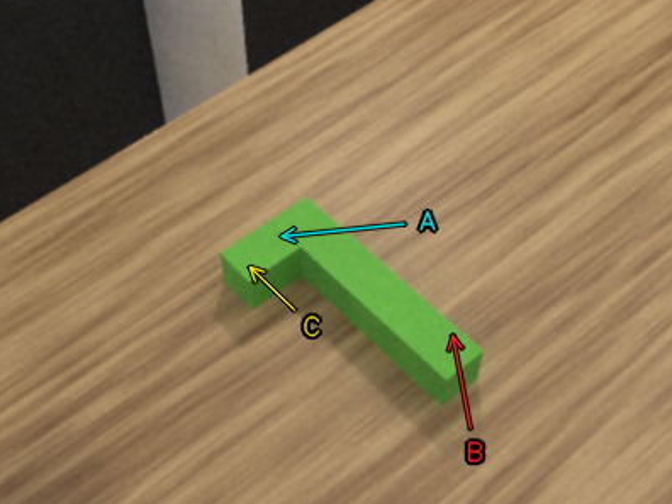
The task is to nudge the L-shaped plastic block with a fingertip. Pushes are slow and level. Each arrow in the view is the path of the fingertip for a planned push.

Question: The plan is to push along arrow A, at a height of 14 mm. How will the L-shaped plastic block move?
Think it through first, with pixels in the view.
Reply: The push goes from [404, 224] to [281, 236].
In the view, it goes mostly left.
The center of mass is at [347, 289].
The push's line passes above the center of mass.
Pushing left, above the center of mass, turns it counterclockwise.
Answer: It slides, and turns counterclockwise by about 20° (seen from above).
